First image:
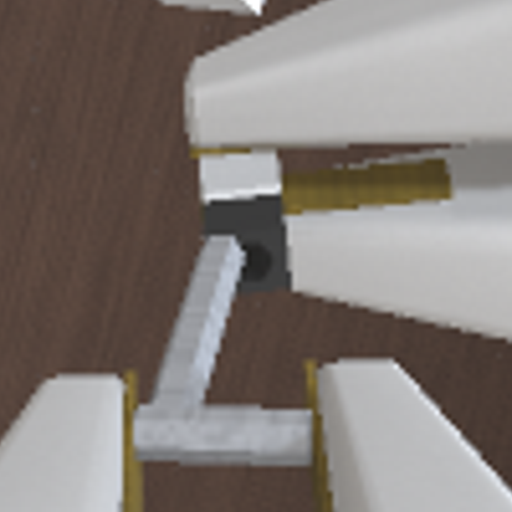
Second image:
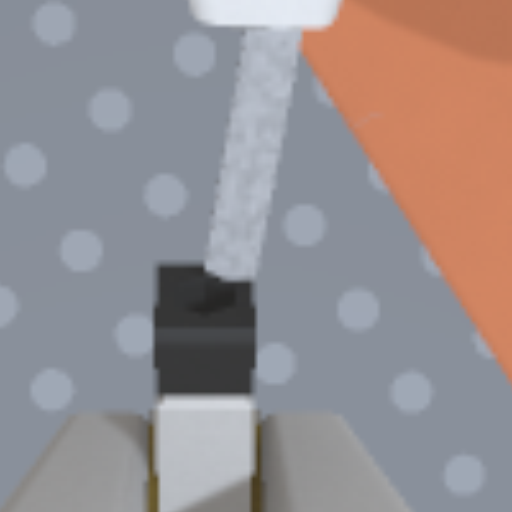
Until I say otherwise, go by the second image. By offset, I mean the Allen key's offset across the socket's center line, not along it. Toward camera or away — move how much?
2.5 mm toward the camera.

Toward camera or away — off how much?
2.5 mm away from the camera.

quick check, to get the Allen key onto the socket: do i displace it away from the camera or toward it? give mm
toward the camera, 2.5 mm

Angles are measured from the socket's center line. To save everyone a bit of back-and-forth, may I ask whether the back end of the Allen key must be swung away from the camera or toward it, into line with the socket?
Toward

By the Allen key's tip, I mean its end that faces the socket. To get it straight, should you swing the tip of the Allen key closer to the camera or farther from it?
farther

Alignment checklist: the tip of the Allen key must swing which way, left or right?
right

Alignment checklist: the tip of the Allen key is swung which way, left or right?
left

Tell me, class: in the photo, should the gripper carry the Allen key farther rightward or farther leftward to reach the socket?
It should carry it farther leftward.
